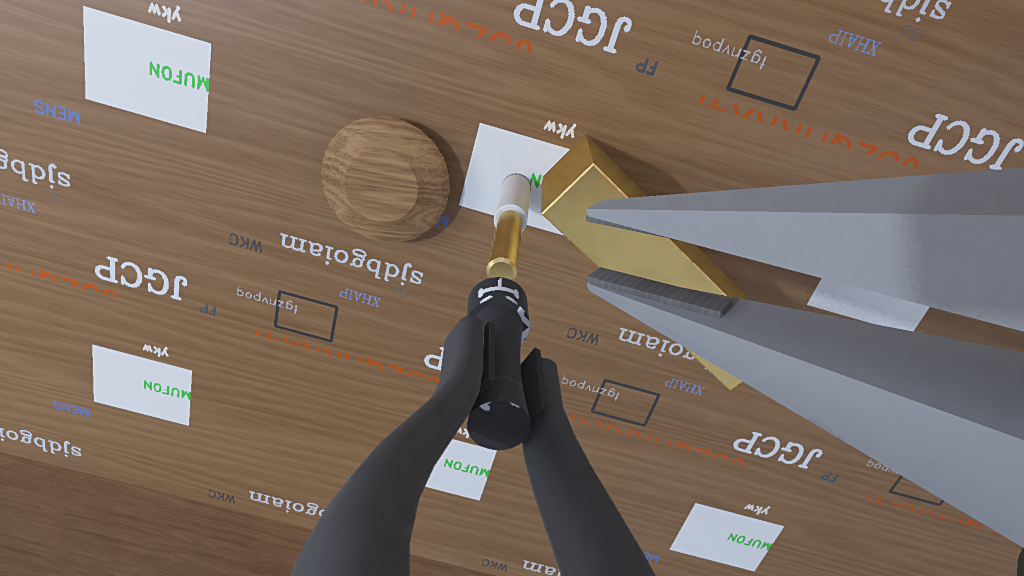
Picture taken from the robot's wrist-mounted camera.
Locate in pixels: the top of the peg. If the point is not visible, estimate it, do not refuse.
(501, 273)
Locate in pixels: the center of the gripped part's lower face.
(497, 303)
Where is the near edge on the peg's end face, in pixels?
(503, 262)
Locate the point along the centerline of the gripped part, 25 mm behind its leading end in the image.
(498, 352)
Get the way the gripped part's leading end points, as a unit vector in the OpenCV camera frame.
[-0.02, -0.47, 0.88]
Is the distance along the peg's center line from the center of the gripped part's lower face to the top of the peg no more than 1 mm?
no
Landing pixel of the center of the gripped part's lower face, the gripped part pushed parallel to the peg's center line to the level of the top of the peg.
(503, 269)
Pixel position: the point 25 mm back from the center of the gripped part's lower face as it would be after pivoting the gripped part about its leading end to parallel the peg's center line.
(490, 347)
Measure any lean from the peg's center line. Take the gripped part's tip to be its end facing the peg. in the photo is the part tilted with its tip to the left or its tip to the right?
left
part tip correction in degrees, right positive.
5
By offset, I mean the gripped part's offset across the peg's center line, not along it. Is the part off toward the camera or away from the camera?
toward the camera
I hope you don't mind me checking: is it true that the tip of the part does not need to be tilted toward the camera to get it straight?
Yes
